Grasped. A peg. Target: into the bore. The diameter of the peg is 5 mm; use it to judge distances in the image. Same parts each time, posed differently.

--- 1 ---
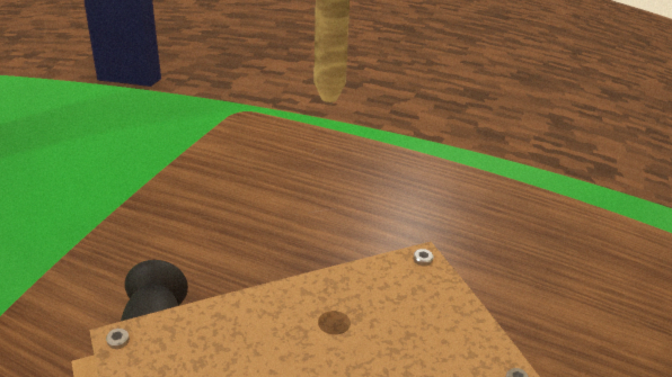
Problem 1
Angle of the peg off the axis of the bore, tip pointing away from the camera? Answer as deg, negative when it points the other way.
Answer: 0.0
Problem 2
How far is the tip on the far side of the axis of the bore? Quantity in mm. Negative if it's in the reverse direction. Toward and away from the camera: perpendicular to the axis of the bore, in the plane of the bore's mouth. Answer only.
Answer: 4.7

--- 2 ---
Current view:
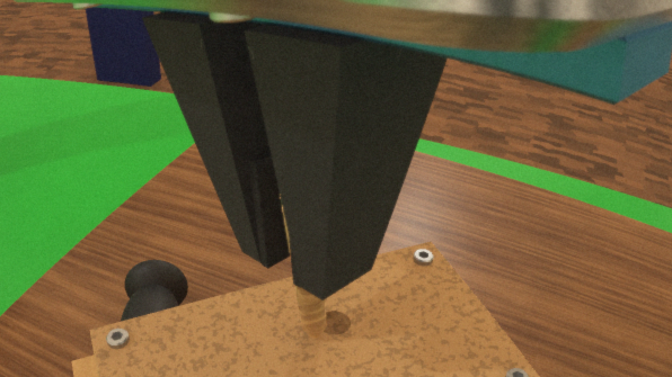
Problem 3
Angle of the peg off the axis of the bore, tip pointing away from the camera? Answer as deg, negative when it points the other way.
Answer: 5.4
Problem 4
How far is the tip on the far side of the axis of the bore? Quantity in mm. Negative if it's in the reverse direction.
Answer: -3.4

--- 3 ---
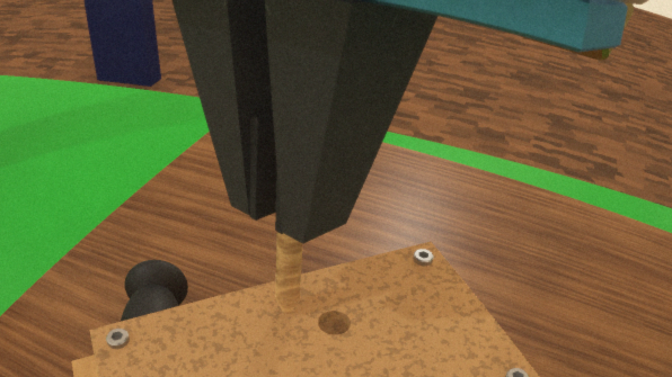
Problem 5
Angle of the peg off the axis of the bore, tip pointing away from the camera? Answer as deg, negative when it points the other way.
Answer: -9.5
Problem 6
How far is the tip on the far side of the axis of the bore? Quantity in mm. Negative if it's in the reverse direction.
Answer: 3.0

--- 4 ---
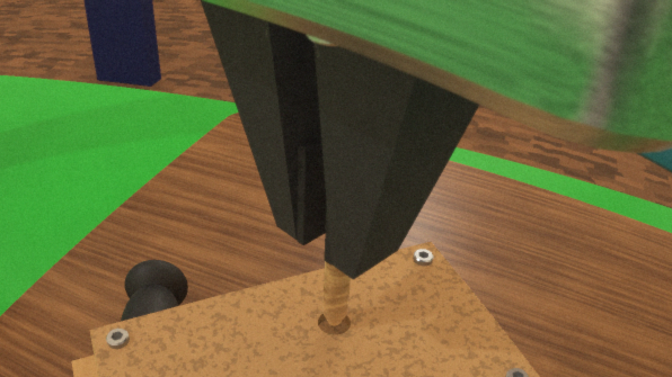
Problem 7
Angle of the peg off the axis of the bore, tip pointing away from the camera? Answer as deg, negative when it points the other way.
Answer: 0.0
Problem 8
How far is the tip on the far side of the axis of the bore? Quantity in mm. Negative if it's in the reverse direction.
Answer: 0.0

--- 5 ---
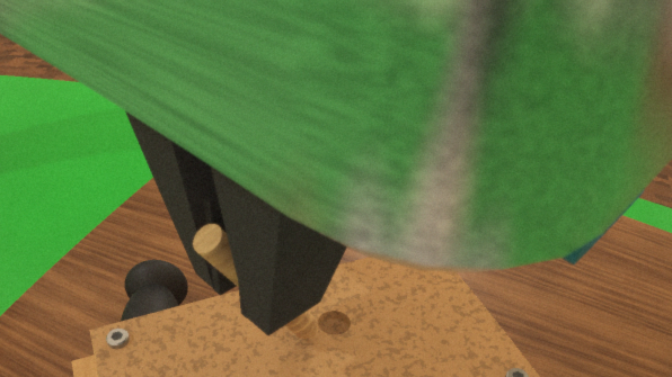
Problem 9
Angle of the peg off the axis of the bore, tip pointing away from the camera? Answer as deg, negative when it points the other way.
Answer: 20.8
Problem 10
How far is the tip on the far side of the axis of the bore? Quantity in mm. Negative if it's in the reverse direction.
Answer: -3.6

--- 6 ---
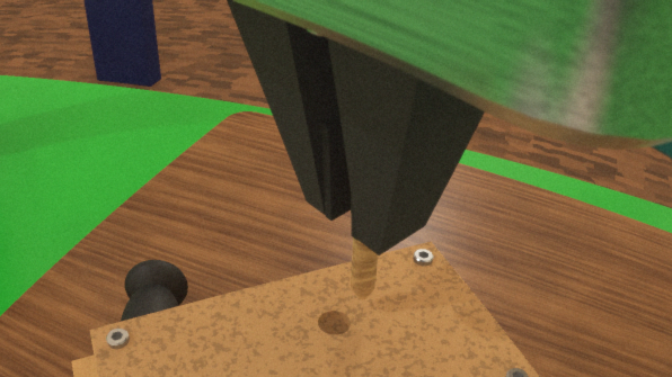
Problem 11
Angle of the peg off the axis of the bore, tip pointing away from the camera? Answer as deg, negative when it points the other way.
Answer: 2.8
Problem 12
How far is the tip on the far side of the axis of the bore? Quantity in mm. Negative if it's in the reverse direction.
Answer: 4.9
